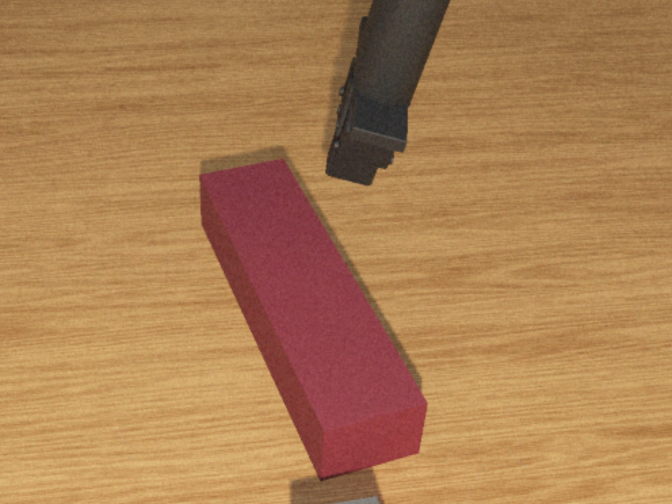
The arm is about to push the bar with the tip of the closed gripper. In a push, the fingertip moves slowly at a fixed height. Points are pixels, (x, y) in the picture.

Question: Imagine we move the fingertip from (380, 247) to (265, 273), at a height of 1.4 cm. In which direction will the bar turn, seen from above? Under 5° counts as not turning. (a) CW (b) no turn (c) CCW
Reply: c
